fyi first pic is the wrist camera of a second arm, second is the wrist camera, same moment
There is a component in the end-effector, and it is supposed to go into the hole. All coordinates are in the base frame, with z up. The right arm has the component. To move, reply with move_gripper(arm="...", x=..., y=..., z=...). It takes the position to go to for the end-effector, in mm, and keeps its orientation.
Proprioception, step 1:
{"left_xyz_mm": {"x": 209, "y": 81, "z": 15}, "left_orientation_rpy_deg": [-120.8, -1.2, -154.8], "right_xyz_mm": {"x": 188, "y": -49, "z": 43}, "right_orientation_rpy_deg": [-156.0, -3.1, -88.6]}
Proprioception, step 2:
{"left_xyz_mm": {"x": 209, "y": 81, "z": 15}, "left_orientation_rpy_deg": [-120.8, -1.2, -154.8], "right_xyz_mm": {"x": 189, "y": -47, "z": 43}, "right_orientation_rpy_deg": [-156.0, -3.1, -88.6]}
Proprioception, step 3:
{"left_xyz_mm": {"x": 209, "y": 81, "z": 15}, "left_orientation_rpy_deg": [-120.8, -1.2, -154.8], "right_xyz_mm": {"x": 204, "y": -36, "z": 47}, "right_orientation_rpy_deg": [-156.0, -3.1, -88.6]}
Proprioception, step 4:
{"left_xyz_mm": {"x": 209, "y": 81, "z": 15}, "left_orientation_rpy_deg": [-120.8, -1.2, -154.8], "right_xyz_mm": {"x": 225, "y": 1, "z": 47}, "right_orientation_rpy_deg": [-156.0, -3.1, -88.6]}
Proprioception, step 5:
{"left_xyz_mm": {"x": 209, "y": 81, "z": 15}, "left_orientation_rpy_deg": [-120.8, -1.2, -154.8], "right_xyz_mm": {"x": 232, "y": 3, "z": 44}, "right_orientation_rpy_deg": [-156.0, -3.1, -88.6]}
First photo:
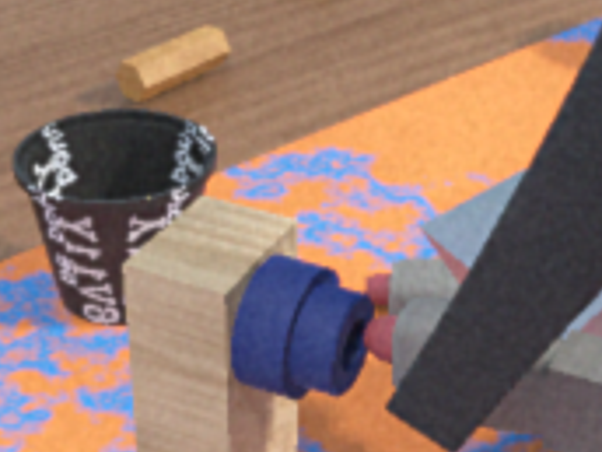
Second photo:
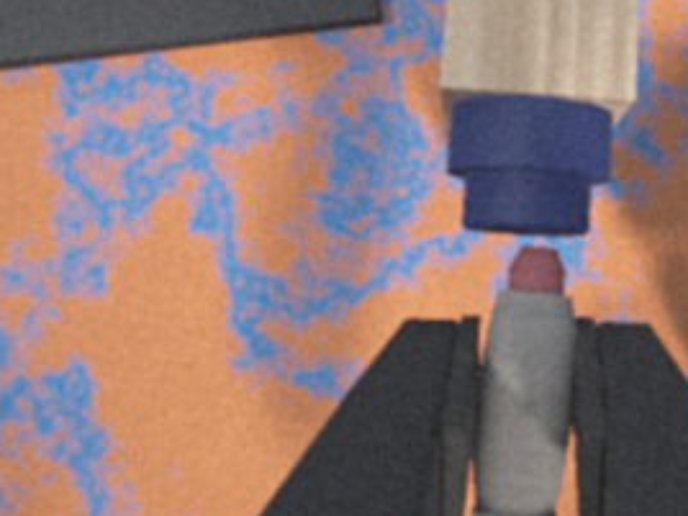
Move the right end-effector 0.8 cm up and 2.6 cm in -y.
move_gripper(arm="right", x=232, y=-23, z=52)
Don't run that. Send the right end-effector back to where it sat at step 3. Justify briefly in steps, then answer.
Now at {"x": 232, "y": 3, "z": 44}
Move by {"x": -28, "y": -39, "z": 3}
x: 232 - 28 = 204
y: 3 - 39 = -36
z: 44 + 3 = 47
Final answer: move_gripper(arm="right", x=204, y=-36, z=47)
